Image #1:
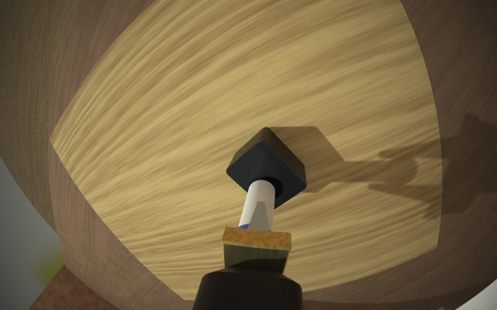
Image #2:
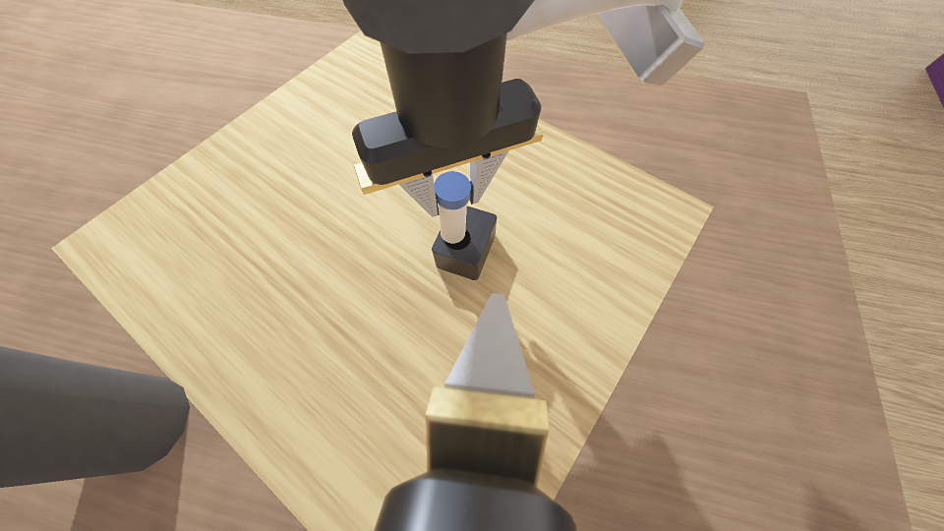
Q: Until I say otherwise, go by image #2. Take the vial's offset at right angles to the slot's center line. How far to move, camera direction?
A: 4.7 mm toward the camera.
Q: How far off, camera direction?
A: 4.7 mm too far from the camera.
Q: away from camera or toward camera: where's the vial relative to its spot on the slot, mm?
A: away from camera, 4.7 mm
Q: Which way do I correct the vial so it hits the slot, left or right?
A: right
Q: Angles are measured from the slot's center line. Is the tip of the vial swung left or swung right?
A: It's swung left.
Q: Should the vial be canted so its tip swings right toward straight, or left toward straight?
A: Right
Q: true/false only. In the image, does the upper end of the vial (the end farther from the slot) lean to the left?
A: false
